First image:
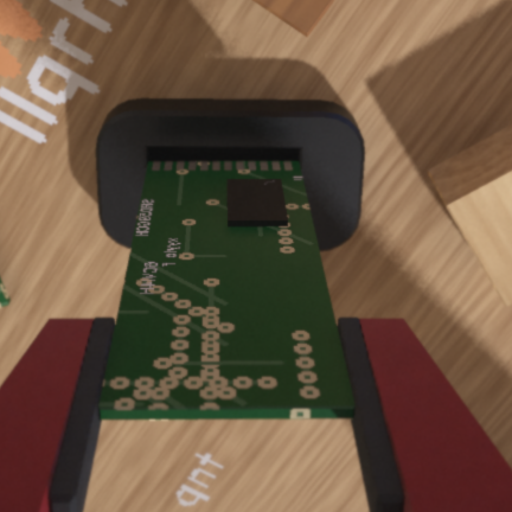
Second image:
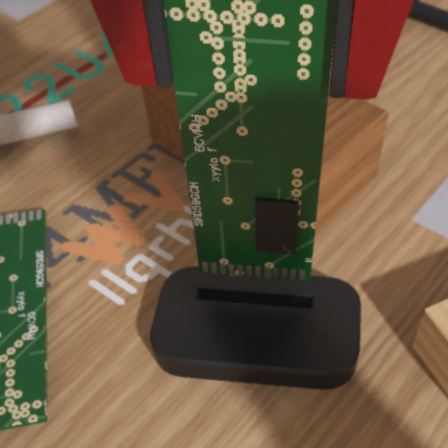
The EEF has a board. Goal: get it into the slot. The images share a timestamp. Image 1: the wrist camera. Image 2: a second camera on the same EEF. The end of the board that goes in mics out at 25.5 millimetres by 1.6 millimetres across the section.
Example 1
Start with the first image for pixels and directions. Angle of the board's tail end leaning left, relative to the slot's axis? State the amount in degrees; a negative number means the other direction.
0
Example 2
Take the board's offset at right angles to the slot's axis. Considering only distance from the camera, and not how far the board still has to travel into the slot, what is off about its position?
It is too close to the camera
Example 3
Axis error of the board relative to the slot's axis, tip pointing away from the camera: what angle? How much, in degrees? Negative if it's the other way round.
1
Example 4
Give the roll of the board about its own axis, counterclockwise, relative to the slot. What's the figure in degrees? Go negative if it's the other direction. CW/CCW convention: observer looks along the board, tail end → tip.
1
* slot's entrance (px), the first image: (223, 157)
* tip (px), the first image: (223, 165)
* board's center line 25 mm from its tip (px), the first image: (224, 232)
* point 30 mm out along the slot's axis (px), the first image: (222, 237)
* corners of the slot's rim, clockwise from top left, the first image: (145, 147), (300, 149), (299, 167), (146, 165)
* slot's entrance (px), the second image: (254, 296)
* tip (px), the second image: (255, 274)
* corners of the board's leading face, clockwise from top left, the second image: (200, 267), (310, 276), (310, 281), (199, 272)
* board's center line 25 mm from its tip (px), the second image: (253, 193)
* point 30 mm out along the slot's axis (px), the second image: (251, 205)
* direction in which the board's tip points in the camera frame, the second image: [-0.02, 0.58, 0.82]
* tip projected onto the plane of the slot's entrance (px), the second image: (255, 292)
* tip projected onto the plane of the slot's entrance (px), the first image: (223, 150)
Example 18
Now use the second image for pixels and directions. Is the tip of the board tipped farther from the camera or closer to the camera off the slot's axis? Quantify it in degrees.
1° closer
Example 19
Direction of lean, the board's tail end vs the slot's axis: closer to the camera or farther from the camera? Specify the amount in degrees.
1° farther
